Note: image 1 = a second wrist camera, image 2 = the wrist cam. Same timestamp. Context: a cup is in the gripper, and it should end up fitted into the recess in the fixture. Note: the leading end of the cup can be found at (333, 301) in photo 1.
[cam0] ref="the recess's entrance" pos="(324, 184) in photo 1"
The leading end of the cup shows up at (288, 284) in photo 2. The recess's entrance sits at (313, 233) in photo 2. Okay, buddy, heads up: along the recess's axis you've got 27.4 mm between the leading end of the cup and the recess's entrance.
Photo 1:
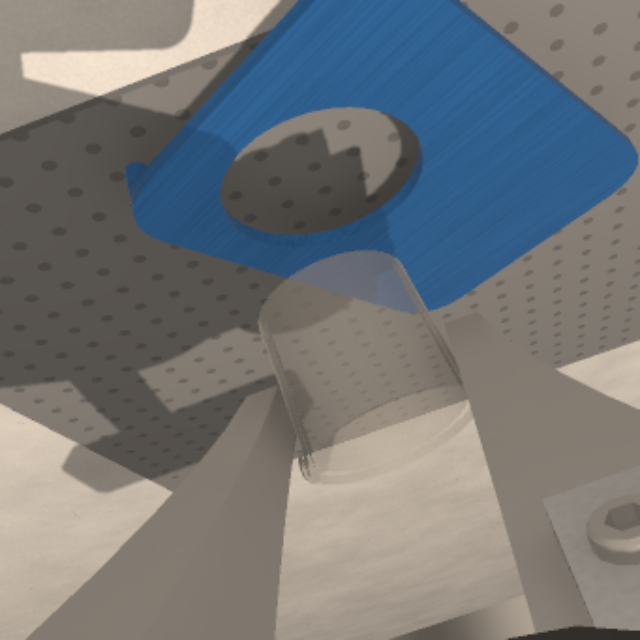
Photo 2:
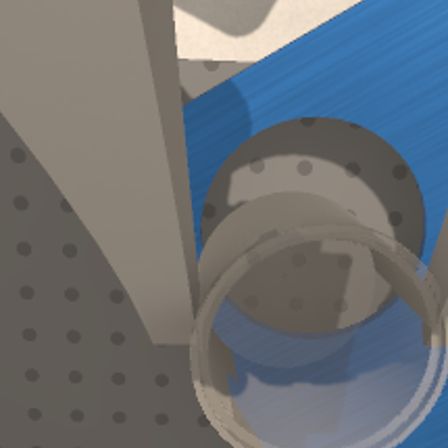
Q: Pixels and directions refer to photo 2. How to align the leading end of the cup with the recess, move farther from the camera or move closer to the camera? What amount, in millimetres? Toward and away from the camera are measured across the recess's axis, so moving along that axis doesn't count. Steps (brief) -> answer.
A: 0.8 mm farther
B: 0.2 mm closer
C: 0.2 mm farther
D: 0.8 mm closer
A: Photo 2: leading end at (288, 284), recess at (313, 233)
Photo 1: leading end at (333, 301), recess at (324, 184)
Let g be the gap along the axis, d the offset away from photo 2's camera, and s the offset to the right in photo 2
s ≈ -5.9 mm
In photo 2 it looks 7.6 mm out along the axis: 0.26 g + 0.96 d + 0.06 s = 7.6
In photo 1 it looks 23.2 mm out along the axis: 0.79 g + 0.58 d - 0.17 s = 23.2
Solving: g = 27.5 mm, d = 0.8 mm
Answer: D
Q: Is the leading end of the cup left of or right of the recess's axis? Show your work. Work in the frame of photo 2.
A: Leading end at (288, 284), recess at (313, 233)
Gap along the axis ≈ 27.4 mm
Pushed straight in, it lands at (284, 242)
Its miss has a component of 29.7 px left
Scale that way ≈ 4.99 px/mm
Offset = 29.7 / 4.99 = 6.0 mm
Answer: Left
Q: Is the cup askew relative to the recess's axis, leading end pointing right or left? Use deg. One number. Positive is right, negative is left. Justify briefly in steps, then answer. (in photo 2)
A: Leading end at (288, 284)
30 mm back along its center line: (320, 349)
If it were straight, that would be at (294, 350)
The difference has a component of 25.6 px right
At about 7.05 px/mm, that's 25.6 / 7.05 = 3.6 mm
Its back end leans asin(3.6 / 30) = 7° that way, so its leading end points left
Answer: -7
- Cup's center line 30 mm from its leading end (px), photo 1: (389, 426)
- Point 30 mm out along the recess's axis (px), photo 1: (360, 299)
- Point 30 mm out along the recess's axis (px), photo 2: (322, 279)
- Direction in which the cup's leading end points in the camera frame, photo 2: [-0.12, -0.39, 0.91]
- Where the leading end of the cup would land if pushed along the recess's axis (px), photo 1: (302, 198)
